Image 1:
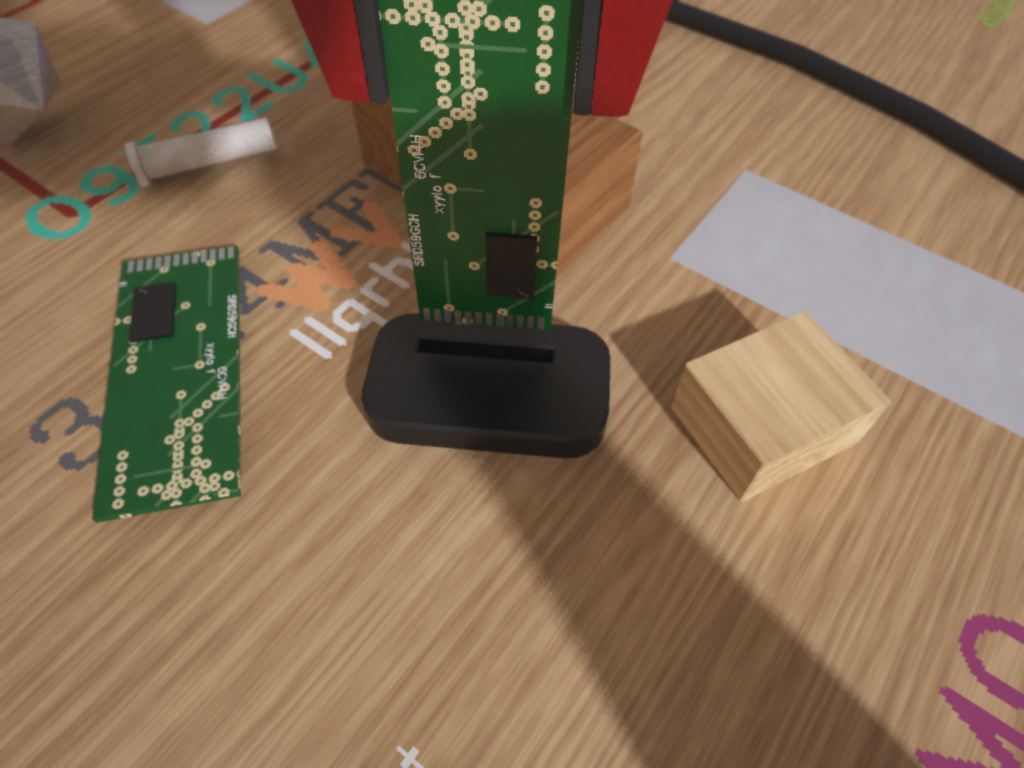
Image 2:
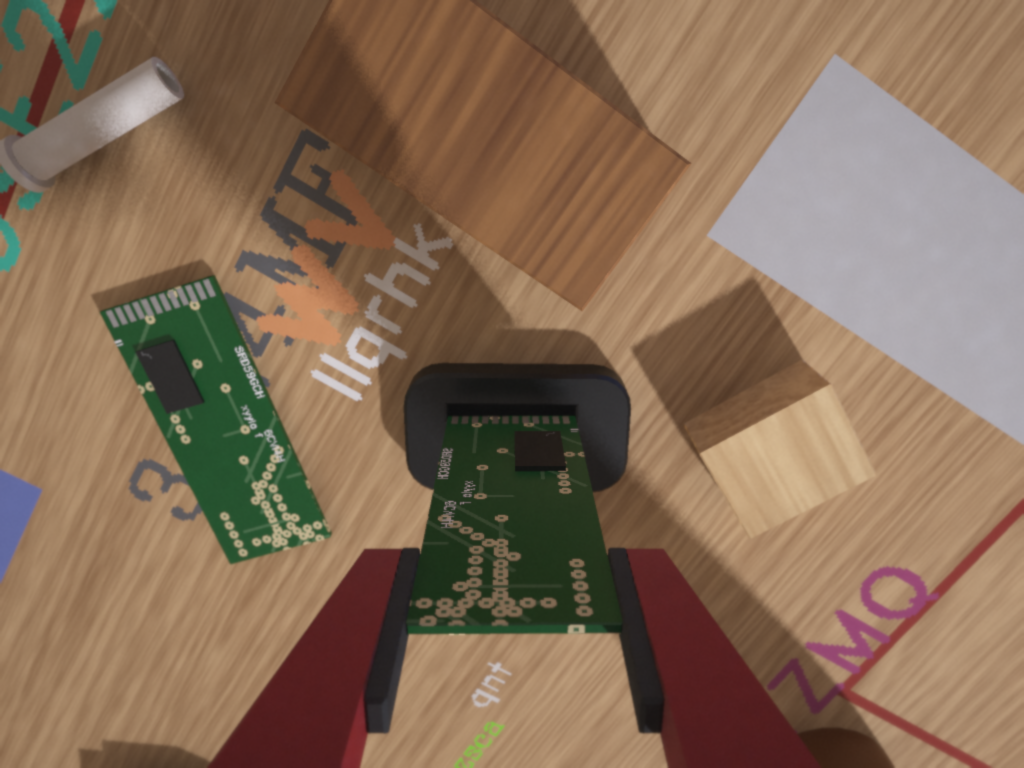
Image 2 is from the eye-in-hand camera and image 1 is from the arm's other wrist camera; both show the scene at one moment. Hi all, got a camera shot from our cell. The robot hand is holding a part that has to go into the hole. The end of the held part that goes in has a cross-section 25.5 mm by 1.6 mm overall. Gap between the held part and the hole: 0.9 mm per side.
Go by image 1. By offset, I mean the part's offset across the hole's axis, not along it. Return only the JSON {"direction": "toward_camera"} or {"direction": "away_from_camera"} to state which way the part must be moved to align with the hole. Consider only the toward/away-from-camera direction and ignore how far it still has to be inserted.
{"direction": "toward_camera"}

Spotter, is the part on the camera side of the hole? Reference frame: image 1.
No
